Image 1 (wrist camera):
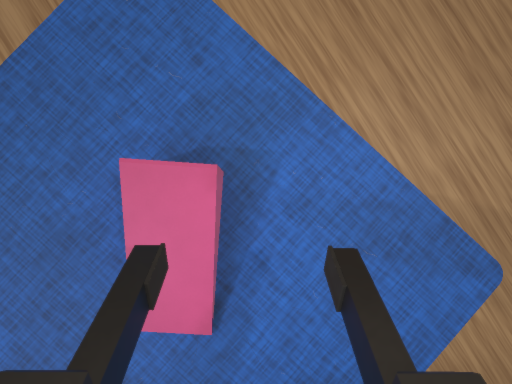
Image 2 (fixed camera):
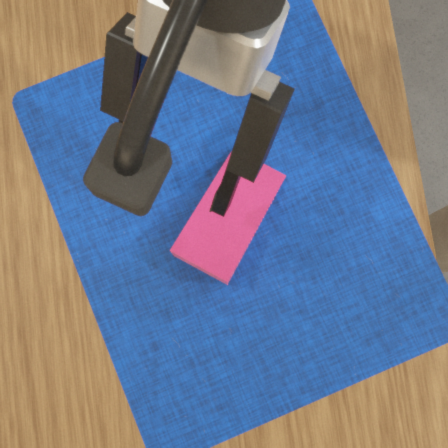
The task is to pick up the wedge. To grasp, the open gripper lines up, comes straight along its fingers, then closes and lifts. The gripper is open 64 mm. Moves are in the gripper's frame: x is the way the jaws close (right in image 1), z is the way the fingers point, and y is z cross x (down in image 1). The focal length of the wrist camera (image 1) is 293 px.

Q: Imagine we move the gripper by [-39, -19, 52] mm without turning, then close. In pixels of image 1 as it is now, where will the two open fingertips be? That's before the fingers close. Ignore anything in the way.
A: [113, 159] and [236, 162]

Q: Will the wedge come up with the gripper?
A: Yes

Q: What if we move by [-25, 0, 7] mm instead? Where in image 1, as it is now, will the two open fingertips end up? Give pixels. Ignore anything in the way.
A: [111, 243] and [263, 245]

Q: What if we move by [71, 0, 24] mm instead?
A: [328, 223] and [459, 226]

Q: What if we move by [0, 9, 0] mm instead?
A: [169, 271] and [322, 273]
